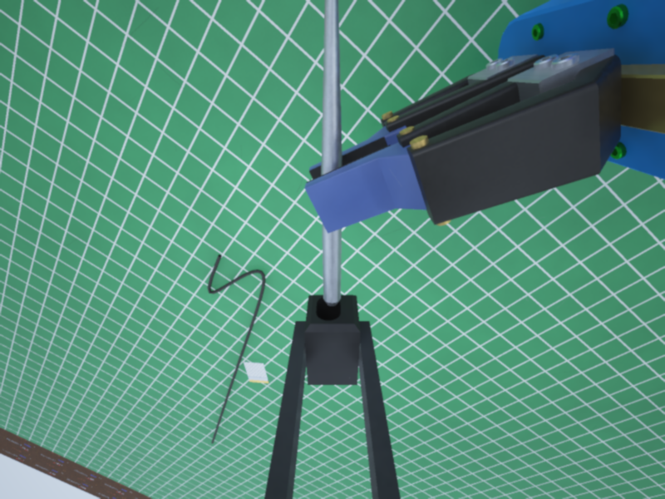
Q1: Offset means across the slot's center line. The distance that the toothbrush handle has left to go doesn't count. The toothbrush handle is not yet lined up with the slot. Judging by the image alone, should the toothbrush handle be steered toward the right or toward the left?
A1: Toward the left

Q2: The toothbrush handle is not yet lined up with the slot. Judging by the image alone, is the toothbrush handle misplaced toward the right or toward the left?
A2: Toward the right
